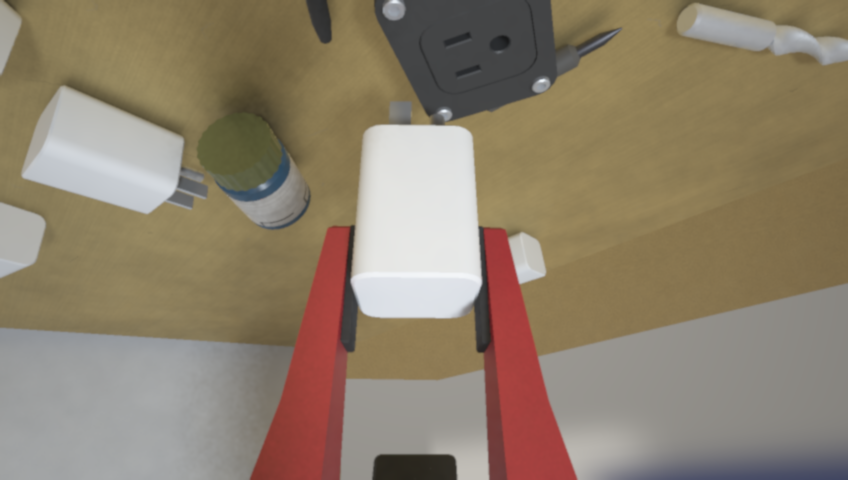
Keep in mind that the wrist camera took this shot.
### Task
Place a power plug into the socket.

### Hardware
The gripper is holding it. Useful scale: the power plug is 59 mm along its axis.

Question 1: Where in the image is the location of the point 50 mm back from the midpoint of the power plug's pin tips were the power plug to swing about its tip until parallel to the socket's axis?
(435, 268)
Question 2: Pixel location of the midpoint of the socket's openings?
(480, 51)
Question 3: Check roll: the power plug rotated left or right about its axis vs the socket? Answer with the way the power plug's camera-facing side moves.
Right
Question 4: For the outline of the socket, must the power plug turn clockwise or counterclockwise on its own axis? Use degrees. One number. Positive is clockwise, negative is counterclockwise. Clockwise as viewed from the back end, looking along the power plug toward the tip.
-20.1
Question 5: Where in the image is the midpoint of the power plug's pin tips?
(418, 117)
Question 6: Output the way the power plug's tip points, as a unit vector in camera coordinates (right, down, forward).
[0.00, -0.89, 0.46]
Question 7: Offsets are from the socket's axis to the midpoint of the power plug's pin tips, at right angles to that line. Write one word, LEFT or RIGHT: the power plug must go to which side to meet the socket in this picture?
RIGHT
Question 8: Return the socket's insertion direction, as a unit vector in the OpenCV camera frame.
[-0.10, -0.91, 0.41]
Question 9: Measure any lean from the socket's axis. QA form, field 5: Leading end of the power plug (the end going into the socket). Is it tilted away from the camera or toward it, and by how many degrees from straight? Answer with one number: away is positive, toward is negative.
4.1°
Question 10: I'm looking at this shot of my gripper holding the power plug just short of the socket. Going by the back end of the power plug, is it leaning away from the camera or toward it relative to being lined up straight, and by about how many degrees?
Toward the camera, 4.1°
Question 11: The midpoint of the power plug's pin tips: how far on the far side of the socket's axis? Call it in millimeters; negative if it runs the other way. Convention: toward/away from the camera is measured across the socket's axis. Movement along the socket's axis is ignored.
11.3
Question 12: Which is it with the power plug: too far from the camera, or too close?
Too far from the camera, 11.3 mm.
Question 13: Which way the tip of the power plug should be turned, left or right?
It should be turned to the left.
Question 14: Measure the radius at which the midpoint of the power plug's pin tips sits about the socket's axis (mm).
24.2 mm
